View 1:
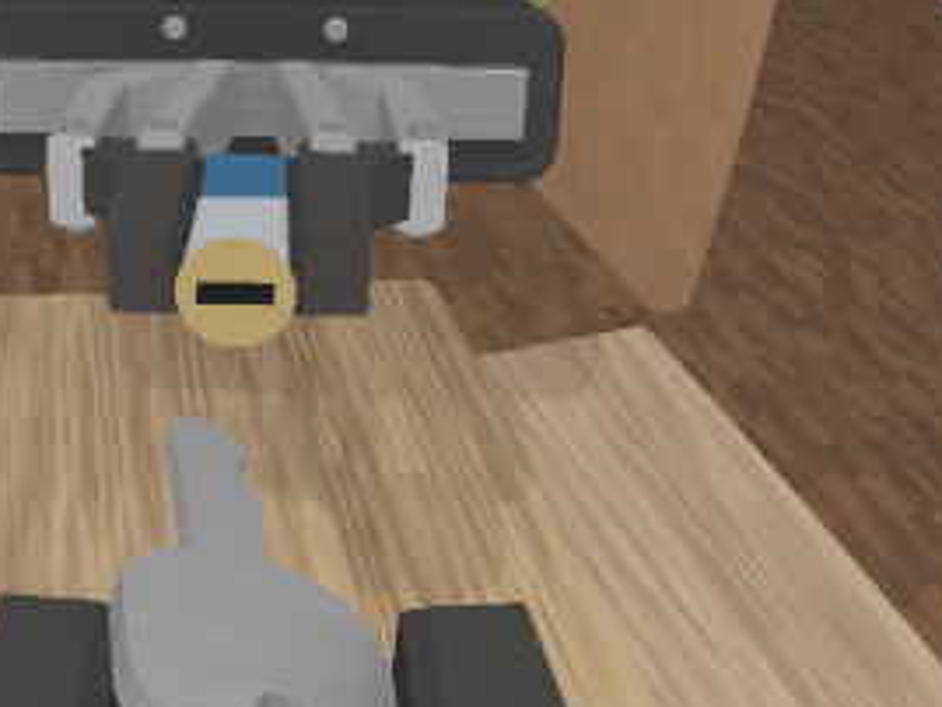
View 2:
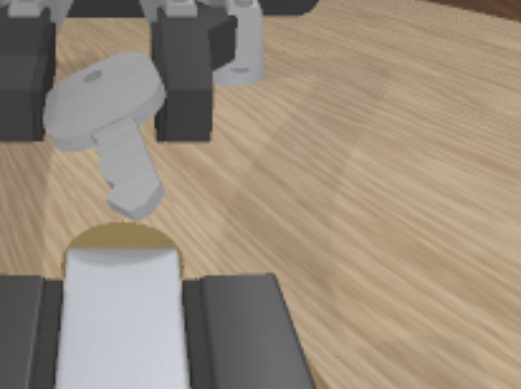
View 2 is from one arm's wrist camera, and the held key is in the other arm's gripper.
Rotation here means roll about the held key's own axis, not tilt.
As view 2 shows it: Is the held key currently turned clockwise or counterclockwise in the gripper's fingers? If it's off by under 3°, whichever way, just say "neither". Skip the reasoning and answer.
Counterclockwise
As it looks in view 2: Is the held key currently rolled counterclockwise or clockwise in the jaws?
Counterclockwise
